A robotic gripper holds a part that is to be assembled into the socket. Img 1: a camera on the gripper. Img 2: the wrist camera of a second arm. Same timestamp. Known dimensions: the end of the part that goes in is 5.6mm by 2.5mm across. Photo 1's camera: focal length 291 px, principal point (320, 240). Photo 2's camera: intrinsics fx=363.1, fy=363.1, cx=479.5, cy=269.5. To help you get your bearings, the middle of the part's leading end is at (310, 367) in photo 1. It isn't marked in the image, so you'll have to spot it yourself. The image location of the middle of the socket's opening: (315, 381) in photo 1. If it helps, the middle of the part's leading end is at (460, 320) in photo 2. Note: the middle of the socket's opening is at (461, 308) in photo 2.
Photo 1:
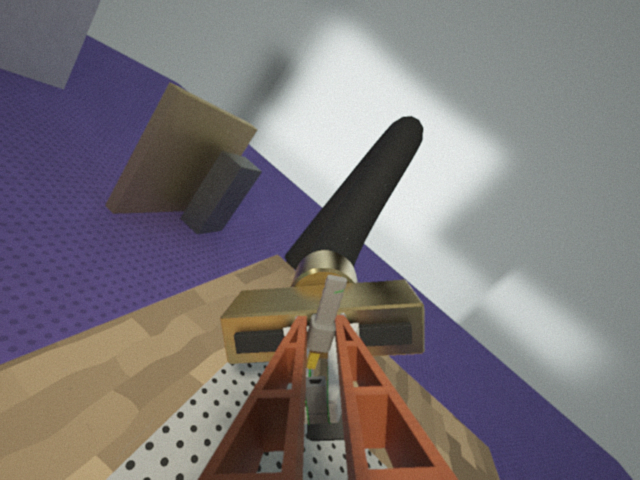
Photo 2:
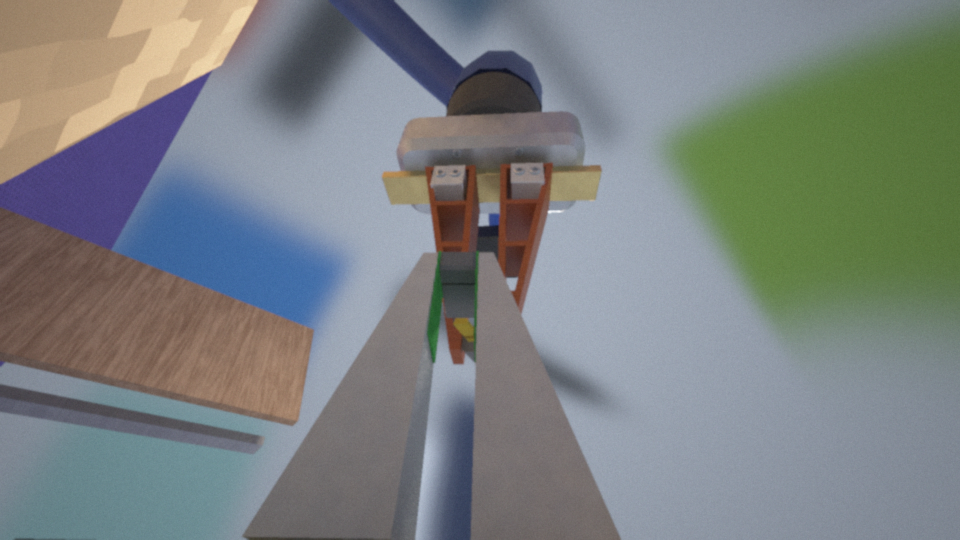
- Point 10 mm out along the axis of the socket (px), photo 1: (313, 364)
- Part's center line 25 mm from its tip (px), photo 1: (322, 327)
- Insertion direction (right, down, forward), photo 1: [0.09, 0.96, 0.25]
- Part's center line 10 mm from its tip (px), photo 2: (470, 332)
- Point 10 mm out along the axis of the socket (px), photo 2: (463, 325)
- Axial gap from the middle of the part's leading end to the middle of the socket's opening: 10.8 mm
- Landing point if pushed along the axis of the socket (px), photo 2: (458, 302)
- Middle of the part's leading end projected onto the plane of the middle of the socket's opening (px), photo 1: (312, 385)
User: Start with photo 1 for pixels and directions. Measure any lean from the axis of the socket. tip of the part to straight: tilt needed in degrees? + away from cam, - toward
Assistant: -9°
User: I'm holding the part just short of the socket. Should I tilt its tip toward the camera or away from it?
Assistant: Toward the camera.
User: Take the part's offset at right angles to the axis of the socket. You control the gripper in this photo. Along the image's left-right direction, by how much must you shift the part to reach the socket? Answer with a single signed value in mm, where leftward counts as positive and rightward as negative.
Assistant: -1.5 mm
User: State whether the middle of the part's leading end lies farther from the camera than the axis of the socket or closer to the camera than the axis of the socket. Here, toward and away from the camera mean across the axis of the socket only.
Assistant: Closer
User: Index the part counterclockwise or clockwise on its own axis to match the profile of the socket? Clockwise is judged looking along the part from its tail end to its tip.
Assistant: Clockwise
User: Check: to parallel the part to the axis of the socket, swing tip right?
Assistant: Yes
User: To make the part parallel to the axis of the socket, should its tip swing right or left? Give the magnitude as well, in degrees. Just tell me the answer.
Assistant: 18 deg right
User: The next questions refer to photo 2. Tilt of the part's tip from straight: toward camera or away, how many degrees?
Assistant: Toward, 5°
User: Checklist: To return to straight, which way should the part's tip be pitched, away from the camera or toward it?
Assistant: The tip should be pitched 5° away from the camera.
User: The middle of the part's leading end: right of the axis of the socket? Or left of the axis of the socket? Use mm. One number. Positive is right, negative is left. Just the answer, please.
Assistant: -0.8
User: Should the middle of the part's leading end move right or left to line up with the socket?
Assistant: Right
